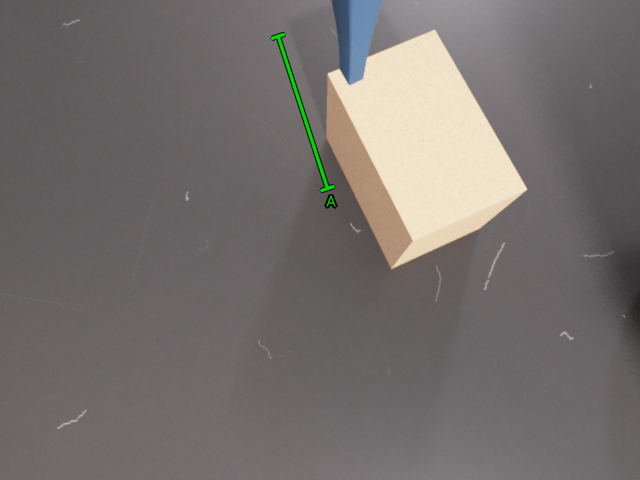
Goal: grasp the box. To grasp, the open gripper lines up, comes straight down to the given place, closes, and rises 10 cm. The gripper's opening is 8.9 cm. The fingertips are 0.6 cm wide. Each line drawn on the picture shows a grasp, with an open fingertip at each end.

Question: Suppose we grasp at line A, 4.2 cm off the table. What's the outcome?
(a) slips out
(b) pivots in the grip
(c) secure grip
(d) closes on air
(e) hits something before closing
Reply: d

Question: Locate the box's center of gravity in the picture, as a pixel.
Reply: (411, 159)
